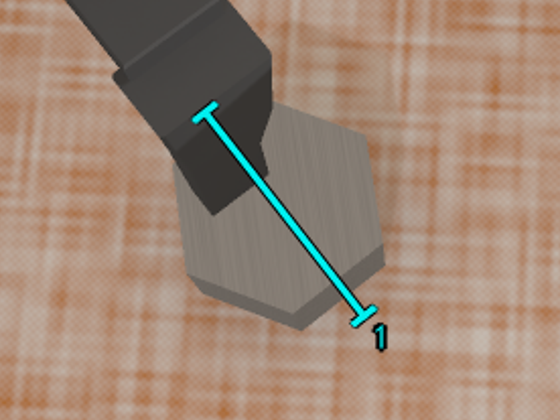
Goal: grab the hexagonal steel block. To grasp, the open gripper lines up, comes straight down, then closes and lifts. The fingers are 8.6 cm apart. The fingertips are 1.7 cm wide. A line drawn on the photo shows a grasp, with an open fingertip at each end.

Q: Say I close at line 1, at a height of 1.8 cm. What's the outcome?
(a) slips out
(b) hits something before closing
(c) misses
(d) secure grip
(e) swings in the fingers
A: d
